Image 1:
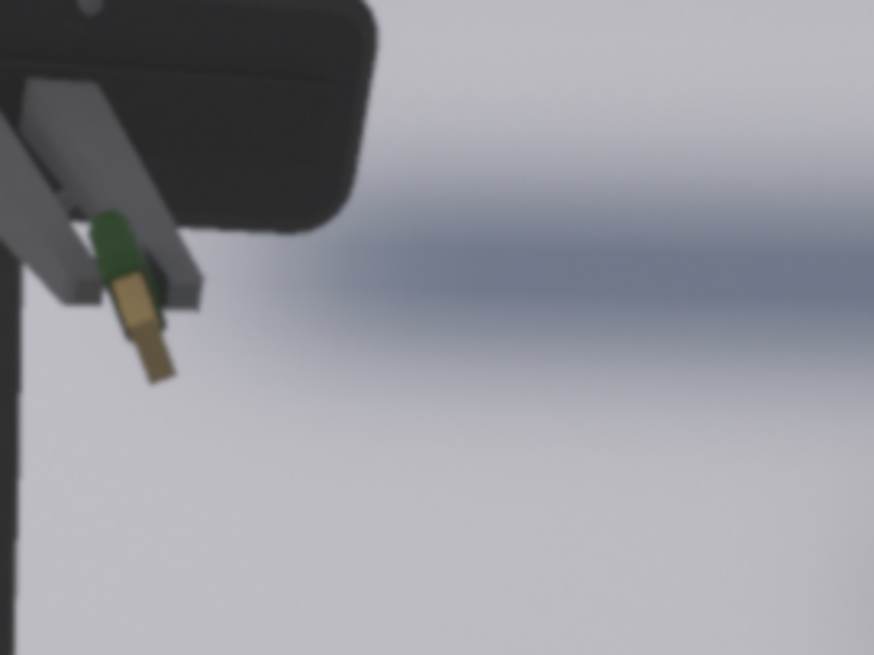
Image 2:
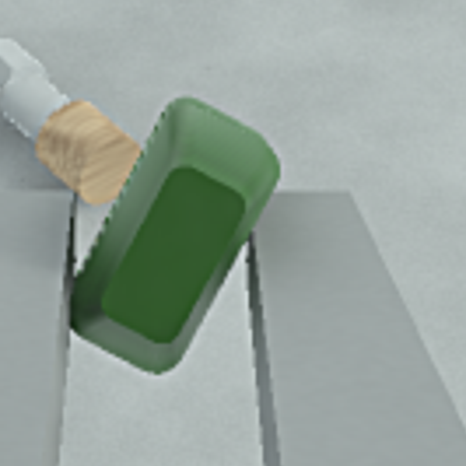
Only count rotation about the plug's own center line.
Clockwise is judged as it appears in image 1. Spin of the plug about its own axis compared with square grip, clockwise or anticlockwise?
Anticlockwise
